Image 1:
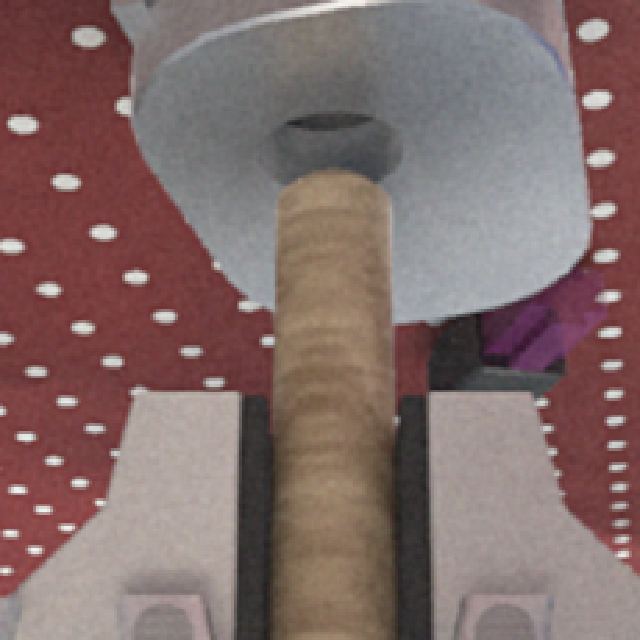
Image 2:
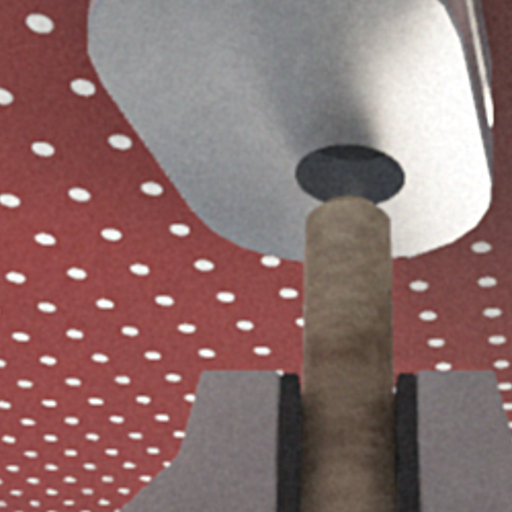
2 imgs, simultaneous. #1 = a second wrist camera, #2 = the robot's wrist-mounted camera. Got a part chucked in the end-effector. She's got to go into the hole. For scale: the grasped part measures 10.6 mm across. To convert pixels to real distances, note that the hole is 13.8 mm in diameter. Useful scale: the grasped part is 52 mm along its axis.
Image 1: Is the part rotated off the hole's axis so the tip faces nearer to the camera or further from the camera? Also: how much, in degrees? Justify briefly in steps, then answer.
Tip at [333, 190]
30 mm back along its center line: [333, 497]
If it were straight, that would be at [349, 497]
The difference has a component of 0.3 px nearer to the camera
At about 3.8 px/mm, that's 0.3 / 3.8 = 0.1 mm
Its rear end leans asin(0.1 / 30) = 0° that way
=> 0 degrees
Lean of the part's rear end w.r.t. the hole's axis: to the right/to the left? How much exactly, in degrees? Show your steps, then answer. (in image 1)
Tip at [333, 190]
30 mm back along its center line: [333, 497]
If it were straight, that would be at [349, 497]
The difference has a component of 16.0 px to the left
At about 11.8 px/mm, that's 16.0 / 11.8 = 1.4 mm
Its rear end leans asin(1.4 / 30) = 3° that way, so its tip points to the right
=> Left, 3 degrees
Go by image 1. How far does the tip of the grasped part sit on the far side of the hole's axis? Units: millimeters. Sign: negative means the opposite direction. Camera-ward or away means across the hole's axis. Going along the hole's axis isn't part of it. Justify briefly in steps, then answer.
Image 1: tip at [333, 190], hole at [331, 154]
Image 2: tip at [348, 212], hole at [350, 177]
Let g be the gap along the axis, d the offset away from image 1's camera, and s the offset to the right in image 1
s ≈ 0.1 mm
In image 1 it looks 3.2 mm out along the axis: 0.84 g + 0.54 d = 3.2
In image 2 it looks 4.2 mm out along the axis: 0.83 g - 0.55 d + 0.03 s = 4.2
Solving: g = 4.4 mm, d = -1.0 mm
=> -1.0
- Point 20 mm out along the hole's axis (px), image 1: [341, 347]
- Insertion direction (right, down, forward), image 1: [-0.05, -0.93, 0.36]
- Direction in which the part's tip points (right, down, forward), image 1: [0.00, -0.93, 0.36]
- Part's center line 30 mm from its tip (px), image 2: [348, 441]
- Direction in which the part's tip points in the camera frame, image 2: [0.00, -0.93, 0.36]
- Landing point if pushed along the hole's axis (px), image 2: [349, 181]
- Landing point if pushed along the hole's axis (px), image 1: [331, 149]
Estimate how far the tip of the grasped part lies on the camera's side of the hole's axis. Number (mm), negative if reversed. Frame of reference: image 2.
-0.9
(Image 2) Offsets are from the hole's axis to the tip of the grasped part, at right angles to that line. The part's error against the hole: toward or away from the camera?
Away
